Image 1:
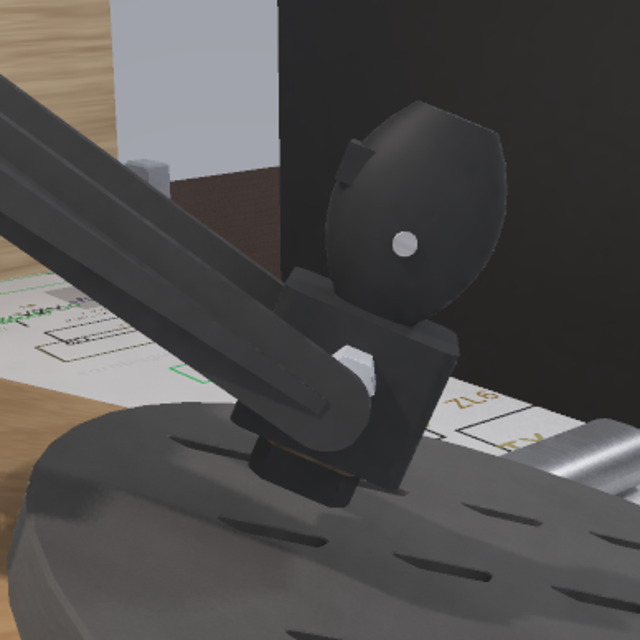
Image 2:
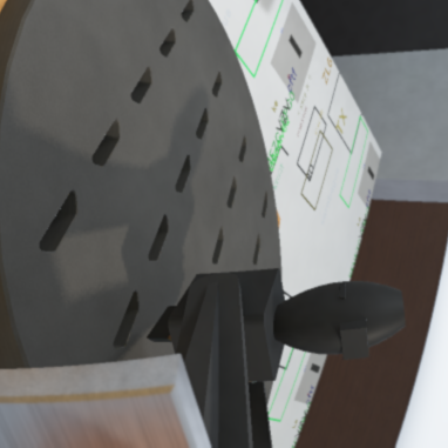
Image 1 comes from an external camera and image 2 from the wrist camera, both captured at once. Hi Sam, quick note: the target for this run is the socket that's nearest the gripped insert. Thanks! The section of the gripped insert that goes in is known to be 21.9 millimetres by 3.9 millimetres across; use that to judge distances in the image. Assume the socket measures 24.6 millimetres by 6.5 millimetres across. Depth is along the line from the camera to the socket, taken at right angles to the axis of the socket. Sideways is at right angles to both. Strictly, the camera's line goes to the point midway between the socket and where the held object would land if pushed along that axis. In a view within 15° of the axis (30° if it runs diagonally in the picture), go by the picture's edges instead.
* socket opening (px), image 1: x=275, y=532

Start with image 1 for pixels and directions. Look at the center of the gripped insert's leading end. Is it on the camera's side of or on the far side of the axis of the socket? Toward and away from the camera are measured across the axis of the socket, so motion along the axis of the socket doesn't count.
camera's side

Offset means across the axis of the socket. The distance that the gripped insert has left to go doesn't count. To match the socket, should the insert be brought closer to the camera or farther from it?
Farther
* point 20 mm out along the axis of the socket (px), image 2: x=182, y=321

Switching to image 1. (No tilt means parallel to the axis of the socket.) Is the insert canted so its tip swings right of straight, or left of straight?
Left

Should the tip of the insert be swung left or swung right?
It should be swung right.
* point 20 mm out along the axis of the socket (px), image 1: x=307, y=441
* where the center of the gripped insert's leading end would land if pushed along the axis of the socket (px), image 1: x=279, y=537

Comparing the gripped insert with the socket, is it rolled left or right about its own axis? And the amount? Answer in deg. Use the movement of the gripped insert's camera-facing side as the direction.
left, 23°

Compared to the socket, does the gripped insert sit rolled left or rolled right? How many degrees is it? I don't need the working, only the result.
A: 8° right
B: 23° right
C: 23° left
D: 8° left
C
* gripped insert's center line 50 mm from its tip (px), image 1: x=396, y=258
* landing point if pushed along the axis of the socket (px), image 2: x=131, y=325

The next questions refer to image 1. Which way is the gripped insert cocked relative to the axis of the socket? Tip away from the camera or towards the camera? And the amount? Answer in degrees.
away, 3°

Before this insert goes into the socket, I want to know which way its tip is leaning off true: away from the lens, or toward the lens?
Away from the lens
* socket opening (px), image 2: x=128, y=321
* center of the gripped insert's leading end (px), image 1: x=295, y=489
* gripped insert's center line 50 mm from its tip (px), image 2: x=311, y=319
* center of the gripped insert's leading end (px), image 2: x=158, y=325

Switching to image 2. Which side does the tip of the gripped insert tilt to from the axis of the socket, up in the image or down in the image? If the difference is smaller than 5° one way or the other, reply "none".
none
